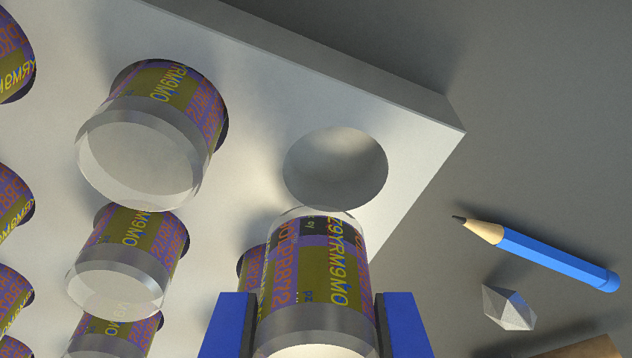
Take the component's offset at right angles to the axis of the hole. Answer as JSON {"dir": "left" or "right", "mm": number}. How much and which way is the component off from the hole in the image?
{"dir": "left", "mm": 6.9}

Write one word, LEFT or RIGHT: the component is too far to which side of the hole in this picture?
LEFT

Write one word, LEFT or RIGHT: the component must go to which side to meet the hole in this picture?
RIGHT

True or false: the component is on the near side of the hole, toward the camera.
False

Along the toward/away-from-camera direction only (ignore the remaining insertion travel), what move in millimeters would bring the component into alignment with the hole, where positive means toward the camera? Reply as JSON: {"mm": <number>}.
{"mm": 14.4}
